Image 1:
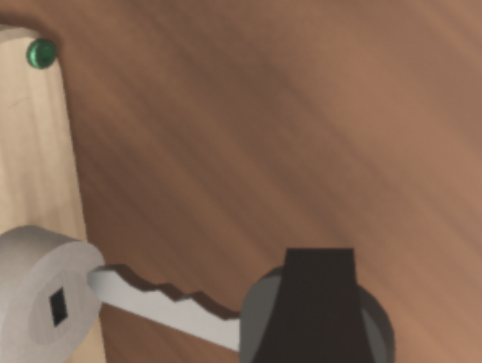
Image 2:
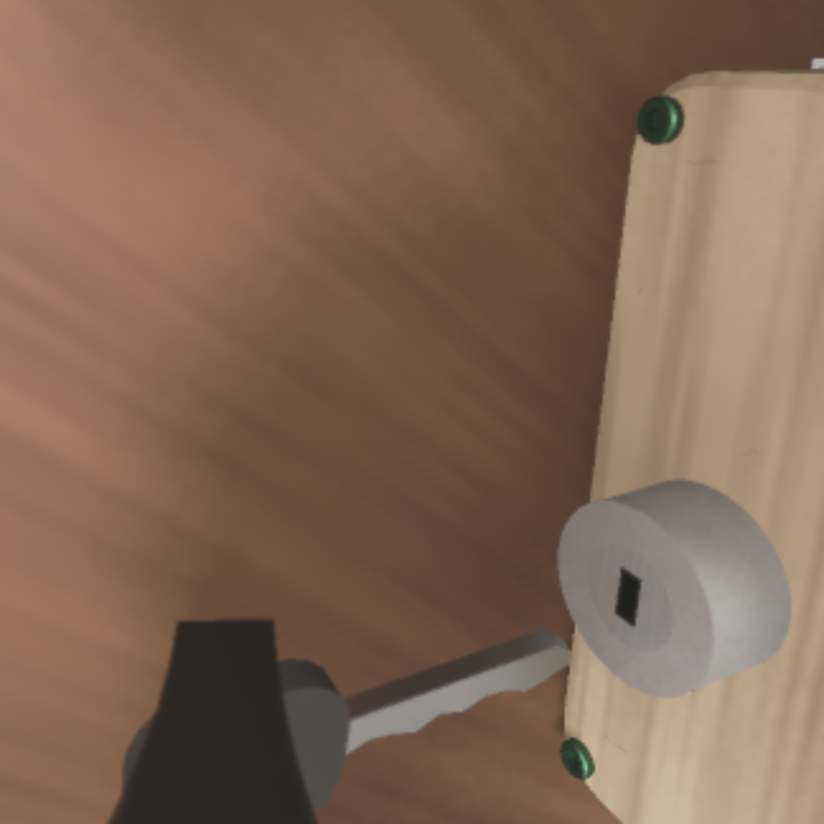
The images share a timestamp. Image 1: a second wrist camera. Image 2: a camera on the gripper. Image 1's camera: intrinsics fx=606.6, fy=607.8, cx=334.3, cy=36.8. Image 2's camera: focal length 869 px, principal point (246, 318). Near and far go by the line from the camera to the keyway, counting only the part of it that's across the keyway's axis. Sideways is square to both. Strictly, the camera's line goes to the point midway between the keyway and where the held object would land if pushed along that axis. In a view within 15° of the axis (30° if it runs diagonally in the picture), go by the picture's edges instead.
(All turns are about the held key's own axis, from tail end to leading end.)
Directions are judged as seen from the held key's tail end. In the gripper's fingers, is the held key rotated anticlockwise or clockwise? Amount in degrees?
clockwise, 9°
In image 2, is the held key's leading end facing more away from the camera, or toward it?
away
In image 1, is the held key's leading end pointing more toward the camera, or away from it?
away
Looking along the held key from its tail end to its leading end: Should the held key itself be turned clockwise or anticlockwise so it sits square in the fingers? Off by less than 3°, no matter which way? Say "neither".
anticlockwise
